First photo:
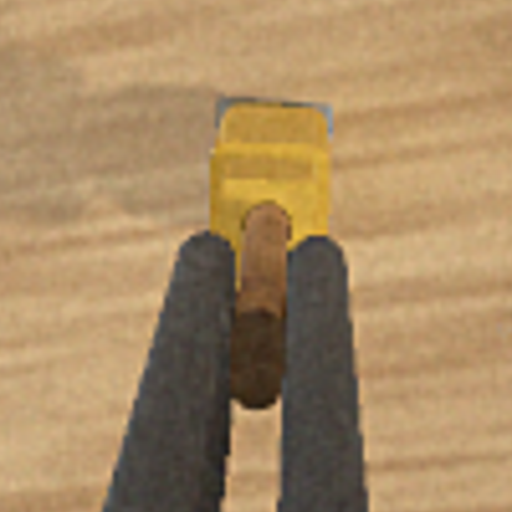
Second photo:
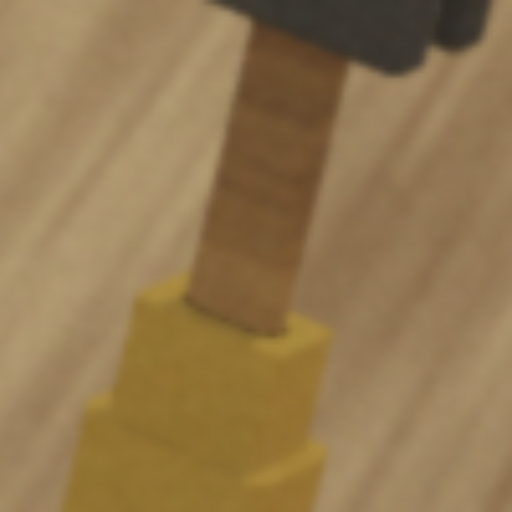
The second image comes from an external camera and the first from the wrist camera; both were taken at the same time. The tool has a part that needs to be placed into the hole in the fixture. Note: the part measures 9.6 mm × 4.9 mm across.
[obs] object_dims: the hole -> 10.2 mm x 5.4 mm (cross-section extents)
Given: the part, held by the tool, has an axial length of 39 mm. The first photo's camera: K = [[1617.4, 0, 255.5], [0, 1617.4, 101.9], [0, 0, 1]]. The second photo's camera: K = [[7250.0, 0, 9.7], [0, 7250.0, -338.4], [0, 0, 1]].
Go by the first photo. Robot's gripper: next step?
It's lined up and straight, so guide it straight in.
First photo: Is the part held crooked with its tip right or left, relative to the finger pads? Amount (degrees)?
0°
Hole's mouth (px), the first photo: (266, 245)
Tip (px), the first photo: (266, 245)
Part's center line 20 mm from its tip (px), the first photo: (262, 297)
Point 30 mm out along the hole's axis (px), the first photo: (258, 328)
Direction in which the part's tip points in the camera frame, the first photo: [0.03, -0.18, 0.98]
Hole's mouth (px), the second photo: (235, 313)
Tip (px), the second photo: (235, 311)
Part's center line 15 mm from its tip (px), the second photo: (273, 153)
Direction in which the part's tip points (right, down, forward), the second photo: [-0.21, 0.93, 0.29]
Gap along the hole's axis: 0.2 mm
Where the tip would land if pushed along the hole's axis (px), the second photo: (234, 312)
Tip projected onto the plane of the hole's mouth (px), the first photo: (266, 245)
